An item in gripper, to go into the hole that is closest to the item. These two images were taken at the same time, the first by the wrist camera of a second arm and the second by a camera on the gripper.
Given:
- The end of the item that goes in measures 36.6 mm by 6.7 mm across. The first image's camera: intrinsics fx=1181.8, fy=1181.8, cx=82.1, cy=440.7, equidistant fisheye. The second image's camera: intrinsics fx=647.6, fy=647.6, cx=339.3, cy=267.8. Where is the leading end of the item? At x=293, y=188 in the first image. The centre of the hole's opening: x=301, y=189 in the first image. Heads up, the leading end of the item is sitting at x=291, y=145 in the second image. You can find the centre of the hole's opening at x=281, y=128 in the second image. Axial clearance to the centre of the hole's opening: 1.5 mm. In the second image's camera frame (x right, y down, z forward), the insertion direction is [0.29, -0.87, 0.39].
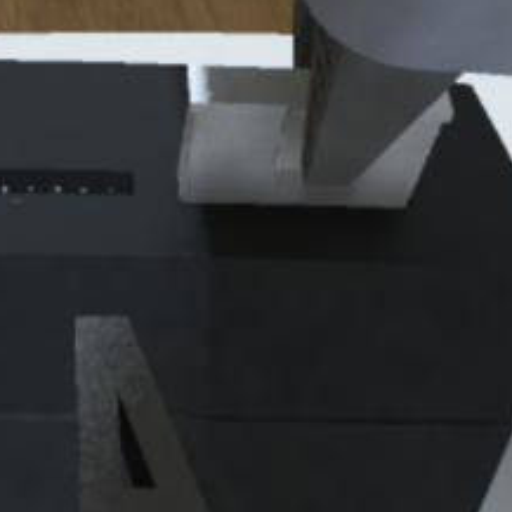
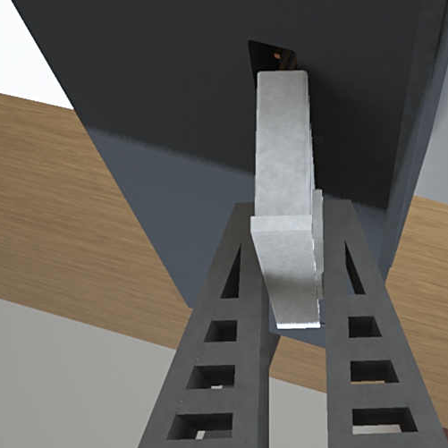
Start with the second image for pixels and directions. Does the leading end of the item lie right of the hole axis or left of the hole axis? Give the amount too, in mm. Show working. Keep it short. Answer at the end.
Leading end at x=291, y=145, hole at x=281, y=128
Gap along the axis ≈ 1.5 mm
Pushed straight in, it lands at x=294, y=138
Its miss has a component of 16.0 px right
Scale that way ≈ 6.33 px/mm
Offset = 16.0 / 6.33 = 2.5 mm
So: Right, 2.5 mm

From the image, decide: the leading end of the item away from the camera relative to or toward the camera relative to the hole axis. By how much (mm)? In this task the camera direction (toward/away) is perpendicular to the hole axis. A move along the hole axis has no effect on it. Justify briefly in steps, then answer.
The second image: leading end at x=291, y=145, hole at x=281, y=128
The first image: leading end at x=293, y=188, hole at x=301, y=189
Let g be the gap along the axis, d the offset away from the second image's camera, and s the offset to the right in the second image
s ≈ 2.5 mm
In the second image it looks 1.9 mm out along the axis: 0.84 g + 0.54 d - 0.01 s = 1.9
In the first image it looks -1.3 mm across the axis (right is positive): -1.0 d - 0.01 s = -1.3
Solving: g = 1.5 mm, d = 1.3 mm
So: Away, 1.3 mm

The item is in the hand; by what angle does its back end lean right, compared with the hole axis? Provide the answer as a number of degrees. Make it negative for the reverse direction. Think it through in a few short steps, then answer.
Leading end at x=291, y=145
20 mm back along its center line: x=291, y=260
If it were straight, that would be at x=247, y=253
The difference has a component of 42.9 px right
At about 6.78 px/mm, that's 42.9 / 6.78 = 6.3 mm
Its back end leans asin(6.3 / 20) = 18° that way, so its leading end points left
So: 18

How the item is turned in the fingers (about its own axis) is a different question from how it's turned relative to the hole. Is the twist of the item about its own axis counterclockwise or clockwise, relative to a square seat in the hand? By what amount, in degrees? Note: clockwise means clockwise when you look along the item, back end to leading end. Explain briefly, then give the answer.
Across its leading end, its midline runs from x=270, y=146 to x=312, y=145
Square in the fingers, that would run from x=270, y=146 to x=312, y=145
So it's rolled about 0°
So: 0°

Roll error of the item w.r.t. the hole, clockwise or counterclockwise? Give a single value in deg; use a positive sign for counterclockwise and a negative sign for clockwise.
0

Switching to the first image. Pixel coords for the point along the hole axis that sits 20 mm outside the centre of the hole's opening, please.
x=320, y=82

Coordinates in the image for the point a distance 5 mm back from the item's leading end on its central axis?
x=298, y=169

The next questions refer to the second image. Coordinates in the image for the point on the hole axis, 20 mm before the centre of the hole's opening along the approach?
x=236, y=235

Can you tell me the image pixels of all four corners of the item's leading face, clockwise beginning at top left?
x=257, y=69, x=307, y=68, x=315, y=200, x=279, y=201

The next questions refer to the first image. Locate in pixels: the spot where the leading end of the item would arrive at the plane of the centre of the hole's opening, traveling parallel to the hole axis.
x=291, y=196
